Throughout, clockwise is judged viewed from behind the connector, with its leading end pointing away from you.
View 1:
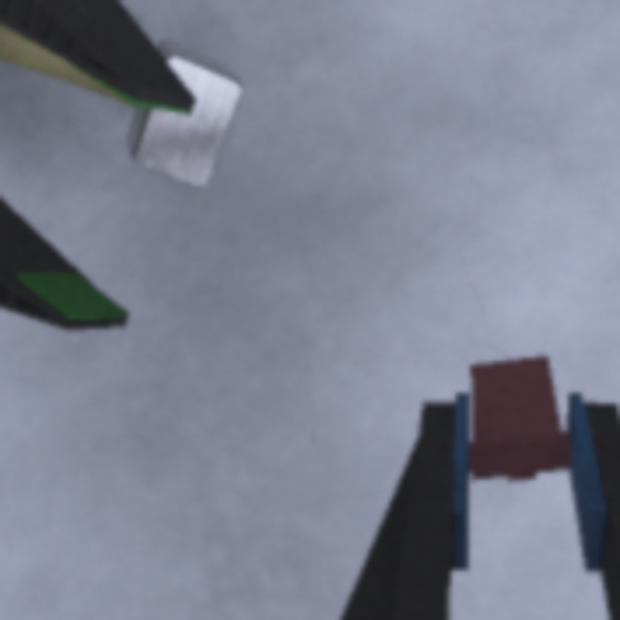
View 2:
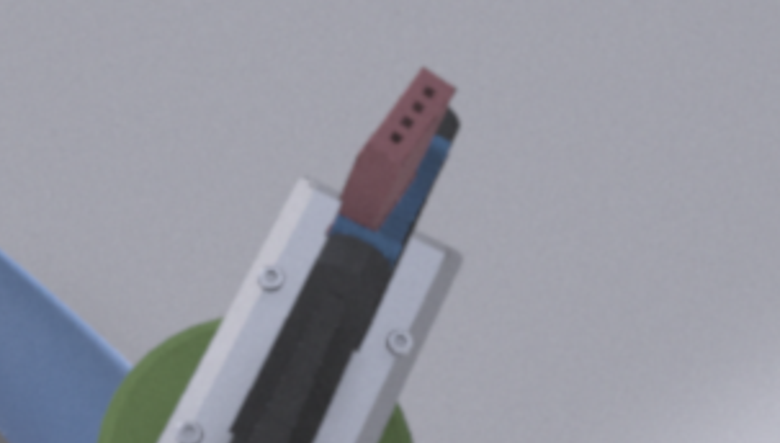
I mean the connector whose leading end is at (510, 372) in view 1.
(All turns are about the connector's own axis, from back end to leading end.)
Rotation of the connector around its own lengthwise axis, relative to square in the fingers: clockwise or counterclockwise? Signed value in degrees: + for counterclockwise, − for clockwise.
8
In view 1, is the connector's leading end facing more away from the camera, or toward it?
away
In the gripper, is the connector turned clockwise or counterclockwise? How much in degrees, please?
counterclockwise, 8 degrees
